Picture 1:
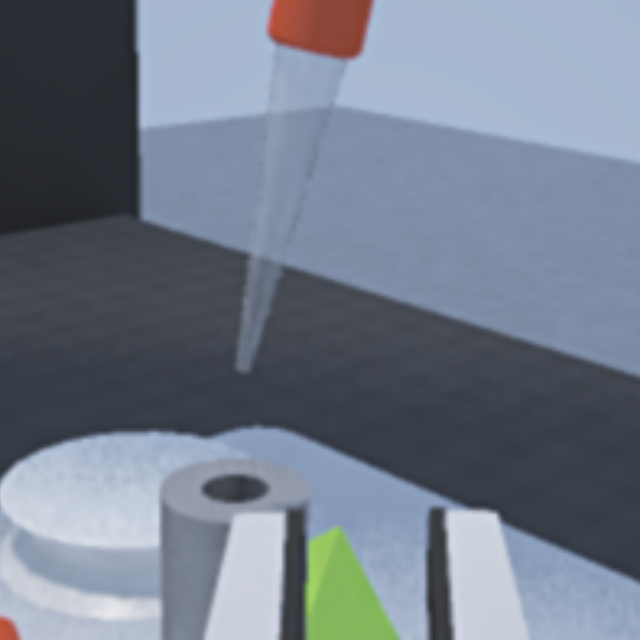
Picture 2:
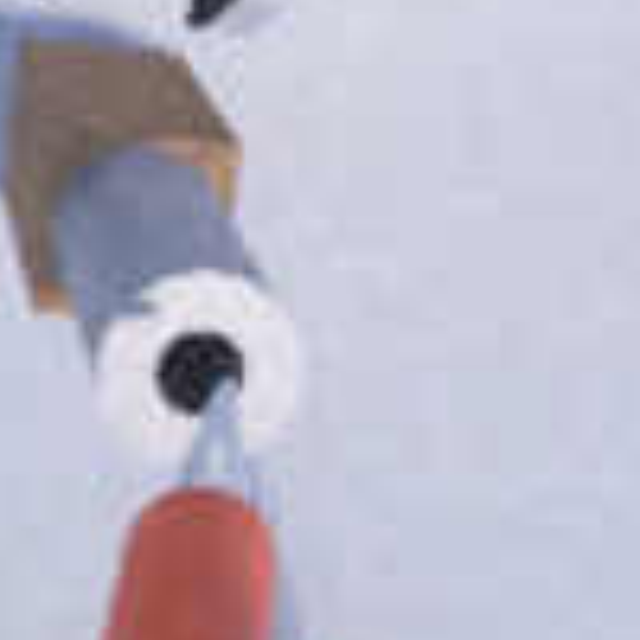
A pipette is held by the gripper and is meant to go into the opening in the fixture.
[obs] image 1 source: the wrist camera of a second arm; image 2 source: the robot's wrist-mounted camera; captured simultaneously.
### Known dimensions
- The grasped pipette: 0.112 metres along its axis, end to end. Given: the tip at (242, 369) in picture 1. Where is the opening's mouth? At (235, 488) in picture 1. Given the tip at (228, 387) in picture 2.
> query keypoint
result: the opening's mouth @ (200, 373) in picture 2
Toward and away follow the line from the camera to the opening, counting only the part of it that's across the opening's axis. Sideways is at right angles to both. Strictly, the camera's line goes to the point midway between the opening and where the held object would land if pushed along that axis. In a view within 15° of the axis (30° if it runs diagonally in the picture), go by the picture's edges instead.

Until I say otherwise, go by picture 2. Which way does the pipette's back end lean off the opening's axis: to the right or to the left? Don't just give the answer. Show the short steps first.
Tip at (228, 387)
50 mm back along its center line: (195, 582)
If it were straight, that would be at (319, 583)
The difference has a component of 112.3 px to the left
At about 12.58 px/mm, that's 112.3 / 12.58 = 8.9 mm
Its back end leans asin(8.9 / 50) = 10° that way, so its tip points to the right
Final answer: left
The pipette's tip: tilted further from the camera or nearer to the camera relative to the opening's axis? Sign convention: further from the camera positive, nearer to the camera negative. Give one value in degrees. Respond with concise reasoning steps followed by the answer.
Tip at (228, 387)
50 mm back along its center line: (195, 582)
If it were straight, that would be at (319, 583)
The difference has a component of 46.7 px nearer to the camera
At about 11.47 px/mm, that's 46.7 / 11.47 = 4.1 mm
Its back end leans asin(4.1 / 50) = 5° that way, so its tip points further from the camera
Final answer: 5
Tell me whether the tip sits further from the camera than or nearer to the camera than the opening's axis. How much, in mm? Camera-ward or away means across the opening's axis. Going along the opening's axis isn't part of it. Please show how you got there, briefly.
Picture 2: tip at (228, 387), opening at (200, 373)
Picture 1: tip at (242, 369), opening at (235, 488)
Let g be the gap along the axis, d the offset away from picture 2's camera, and s the offset to the right in picture 2
s ≈ 1.9 mm
In picture 2 it looks 2.4 mm out along the axis: 0.33 g + 0.94 d - 0.01 s = 2.4
In picture 1 it looks 16.2 mm out along the axis: 0.9 g + 0.36 d - 0.23 s = 16.2
Solving: g = 20.3 mm, d = -4.6 mm
Final answer: nearer, 4.6 mm
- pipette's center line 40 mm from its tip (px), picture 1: (305, 80)
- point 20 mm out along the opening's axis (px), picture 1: (236, 358)
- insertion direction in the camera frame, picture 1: [-0.04, 0.95, 0.31]
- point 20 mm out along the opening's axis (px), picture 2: (228, 435)
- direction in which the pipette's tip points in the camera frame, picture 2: [0.06, -0.38, 0.92]
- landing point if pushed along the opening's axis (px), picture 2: (200, 327)
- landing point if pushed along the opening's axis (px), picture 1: (241, 503)
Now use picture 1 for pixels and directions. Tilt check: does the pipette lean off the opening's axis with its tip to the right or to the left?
left
